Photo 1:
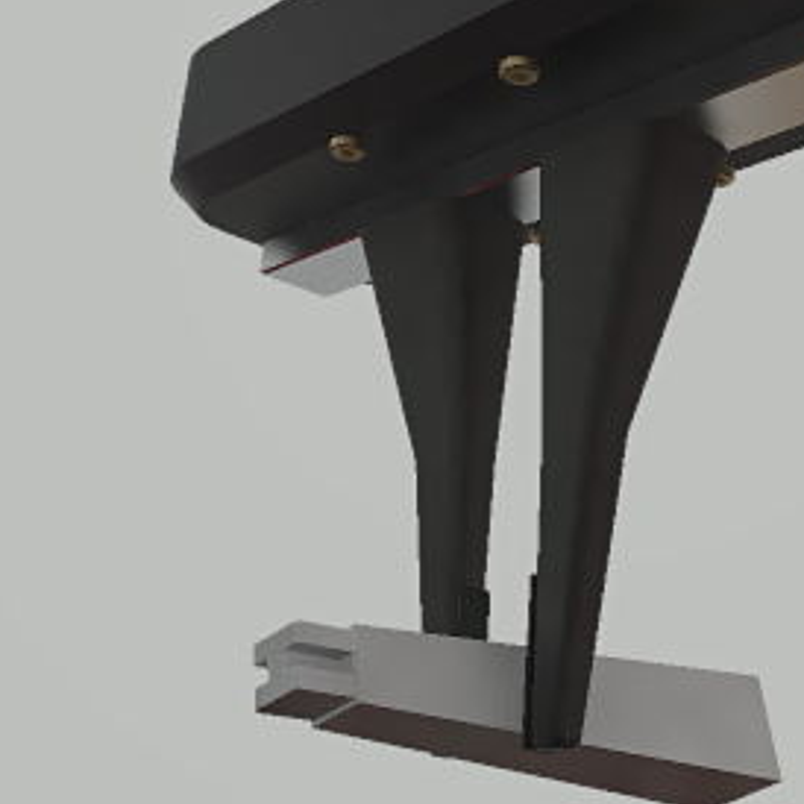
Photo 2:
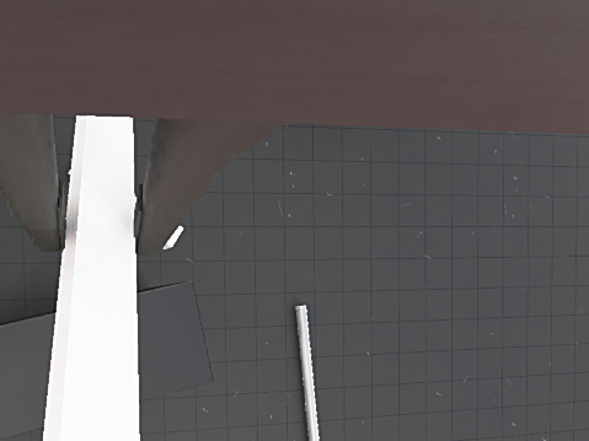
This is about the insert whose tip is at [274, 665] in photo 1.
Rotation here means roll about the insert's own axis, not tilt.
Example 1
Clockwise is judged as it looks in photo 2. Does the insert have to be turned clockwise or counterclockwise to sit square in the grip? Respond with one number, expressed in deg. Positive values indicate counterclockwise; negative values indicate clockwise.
15
